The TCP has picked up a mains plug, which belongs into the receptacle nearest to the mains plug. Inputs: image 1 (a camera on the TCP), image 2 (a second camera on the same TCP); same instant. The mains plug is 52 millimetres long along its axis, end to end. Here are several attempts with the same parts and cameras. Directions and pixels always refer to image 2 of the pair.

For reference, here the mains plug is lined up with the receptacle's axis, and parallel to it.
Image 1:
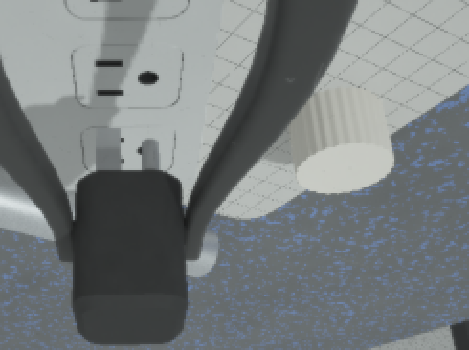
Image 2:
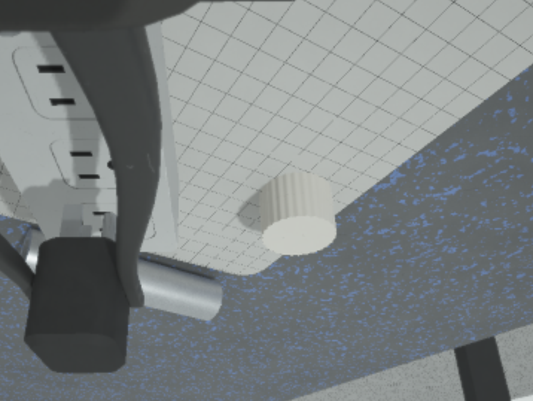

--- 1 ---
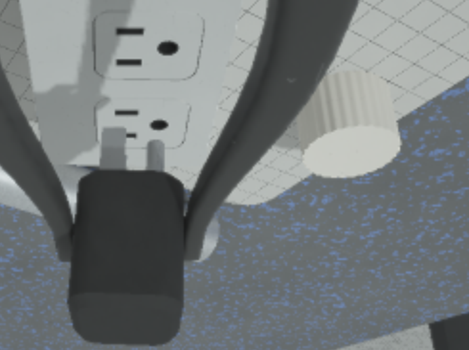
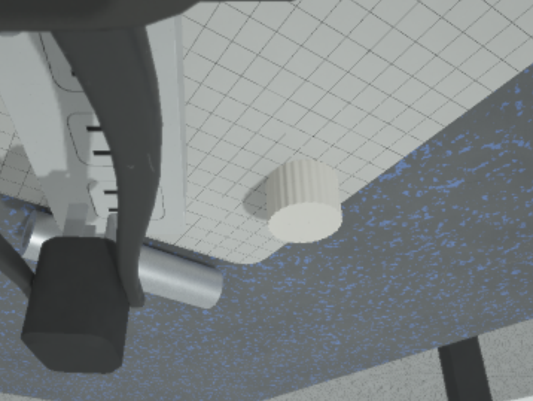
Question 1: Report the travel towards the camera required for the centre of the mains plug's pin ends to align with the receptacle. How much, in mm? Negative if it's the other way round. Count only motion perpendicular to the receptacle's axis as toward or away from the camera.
4.8
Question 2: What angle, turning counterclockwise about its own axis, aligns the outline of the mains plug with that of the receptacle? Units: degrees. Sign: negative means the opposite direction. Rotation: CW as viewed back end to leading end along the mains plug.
-2.0

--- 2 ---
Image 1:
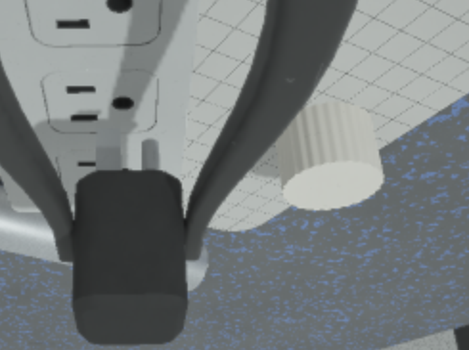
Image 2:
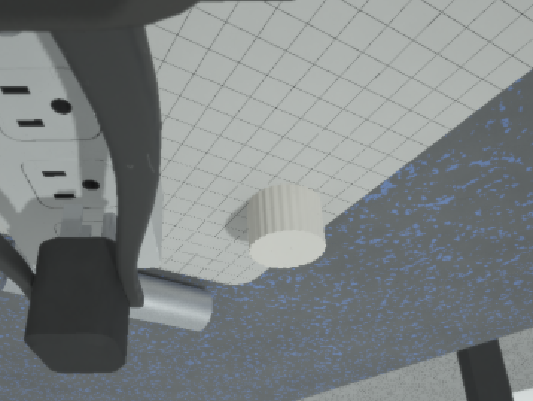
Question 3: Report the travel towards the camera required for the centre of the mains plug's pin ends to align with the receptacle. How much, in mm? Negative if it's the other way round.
0.4
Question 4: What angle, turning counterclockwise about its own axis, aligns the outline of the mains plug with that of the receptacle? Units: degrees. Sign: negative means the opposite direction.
0.4

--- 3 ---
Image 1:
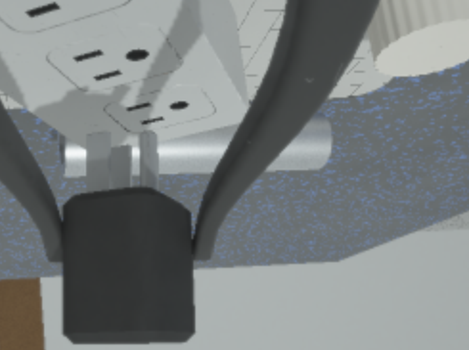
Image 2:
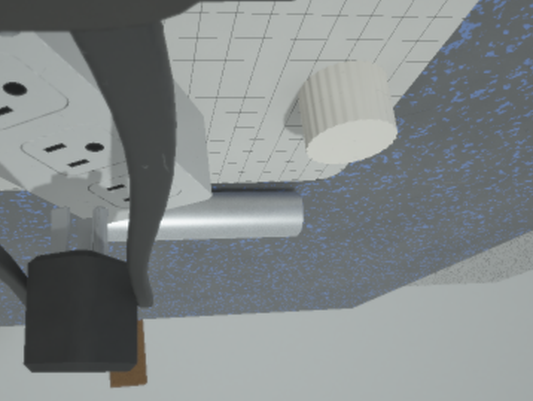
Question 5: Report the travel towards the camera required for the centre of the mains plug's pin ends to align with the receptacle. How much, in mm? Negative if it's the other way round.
1.8
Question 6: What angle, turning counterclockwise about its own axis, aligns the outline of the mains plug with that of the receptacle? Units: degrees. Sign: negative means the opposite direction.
-3.7
